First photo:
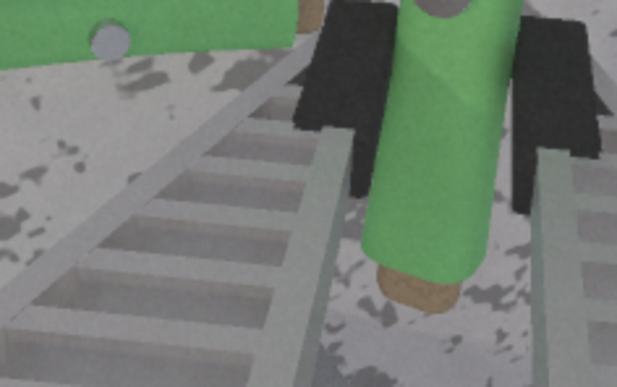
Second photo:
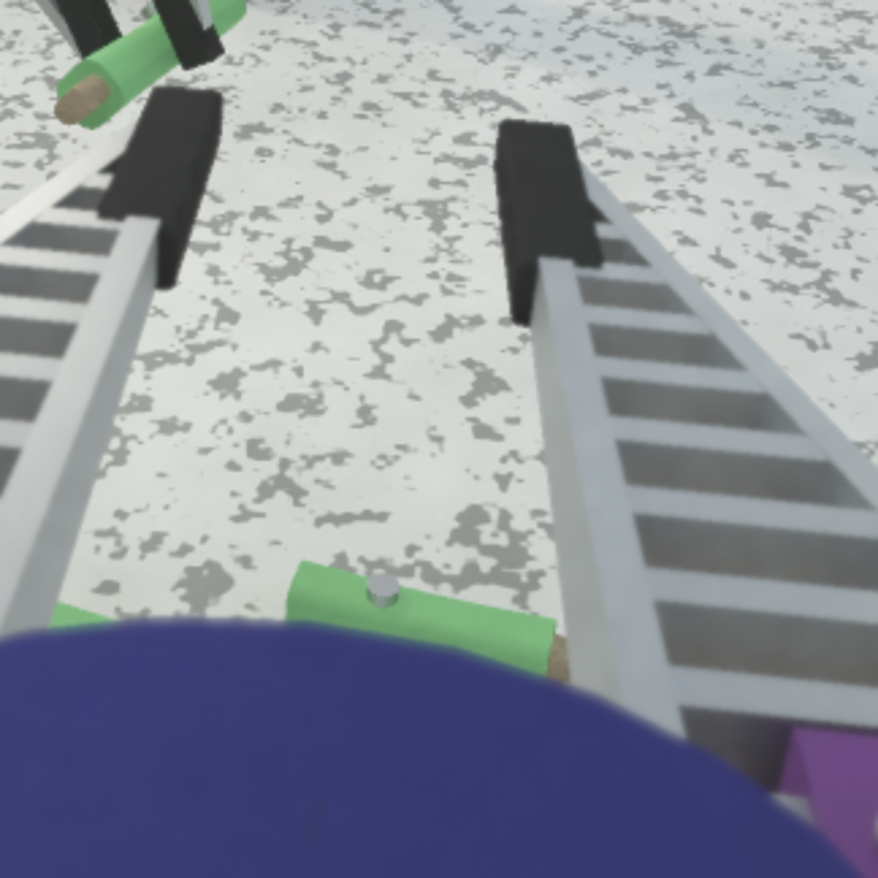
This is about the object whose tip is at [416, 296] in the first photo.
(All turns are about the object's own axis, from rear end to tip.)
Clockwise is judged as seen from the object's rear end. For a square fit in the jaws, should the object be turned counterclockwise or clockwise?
counterclockwise

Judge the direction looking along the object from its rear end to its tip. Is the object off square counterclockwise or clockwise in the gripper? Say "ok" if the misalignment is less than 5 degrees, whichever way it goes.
clockwise

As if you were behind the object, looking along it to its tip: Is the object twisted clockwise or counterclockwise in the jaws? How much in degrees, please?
clockwise, 18 degrees

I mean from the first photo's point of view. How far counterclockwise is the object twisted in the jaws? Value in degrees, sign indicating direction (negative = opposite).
-18
